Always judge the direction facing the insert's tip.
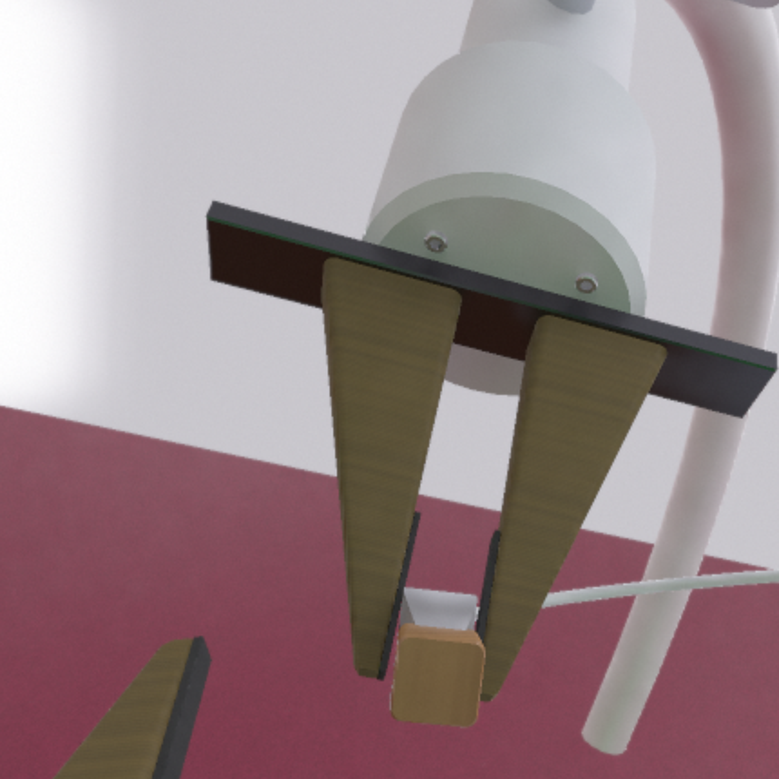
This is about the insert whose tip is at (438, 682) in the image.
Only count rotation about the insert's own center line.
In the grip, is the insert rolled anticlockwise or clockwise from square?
Anticlockwise

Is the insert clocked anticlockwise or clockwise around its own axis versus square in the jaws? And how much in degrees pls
Anticlockwise, 6.2°
